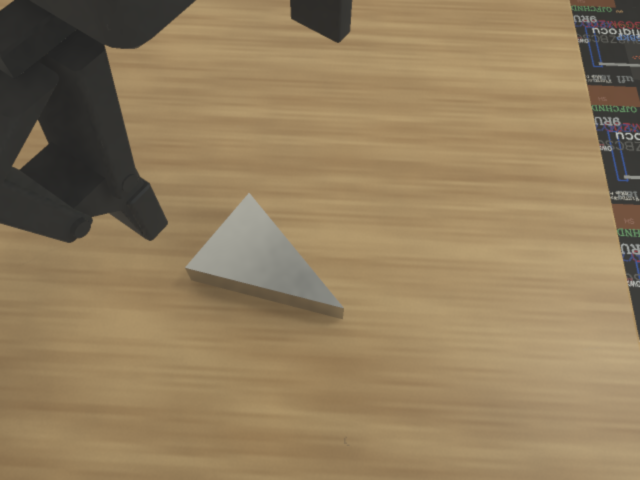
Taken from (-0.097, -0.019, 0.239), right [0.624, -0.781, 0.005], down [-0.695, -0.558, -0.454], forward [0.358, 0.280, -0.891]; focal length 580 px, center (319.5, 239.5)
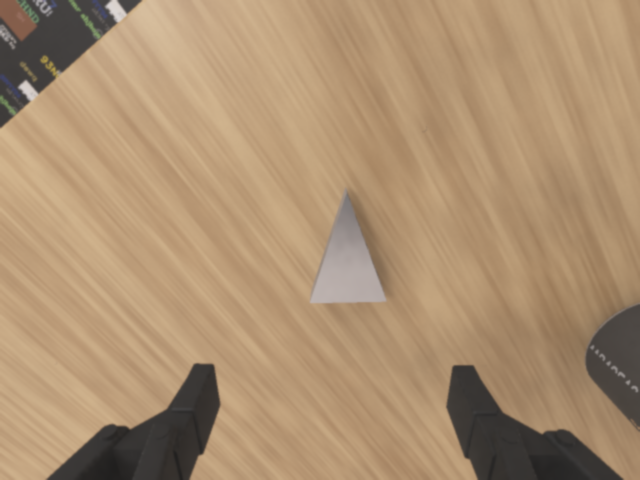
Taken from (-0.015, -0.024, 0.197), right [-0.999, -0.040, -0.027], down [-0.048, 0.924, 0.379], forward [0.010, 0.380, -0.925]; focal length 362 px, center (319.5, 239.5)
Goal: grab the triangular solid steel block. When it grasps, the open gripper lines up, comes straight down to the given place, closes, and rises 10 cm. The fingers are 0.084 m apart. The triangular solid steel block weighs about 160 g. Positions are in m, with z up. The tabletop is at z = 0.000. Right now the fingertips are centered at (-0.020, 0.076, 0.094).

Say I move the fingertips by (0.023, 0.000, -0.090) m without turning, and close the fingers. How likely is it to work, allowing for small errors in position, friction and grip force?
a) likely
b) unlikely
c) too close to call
b
